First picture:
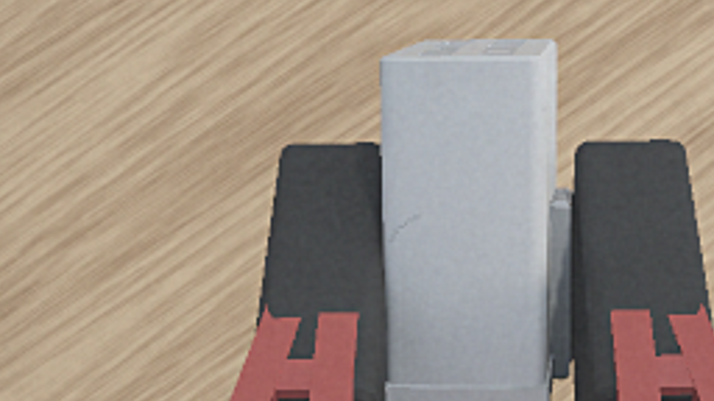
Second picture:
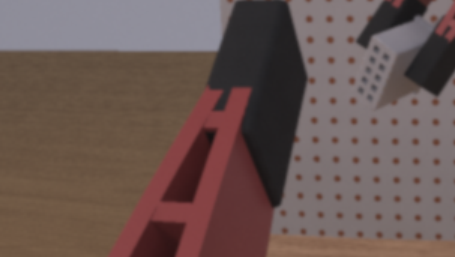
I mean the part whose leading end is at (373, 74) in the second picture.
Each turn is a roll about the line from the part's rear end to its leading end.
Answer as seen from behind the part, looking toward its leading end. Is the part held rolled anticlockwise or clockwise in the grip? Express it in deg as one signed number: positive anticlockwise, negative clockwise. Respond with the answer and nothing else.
+4.9
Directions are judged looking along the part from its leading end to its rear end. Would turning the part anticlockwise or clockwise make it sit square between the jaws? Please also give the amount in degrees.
anticlockwise, 4.9°
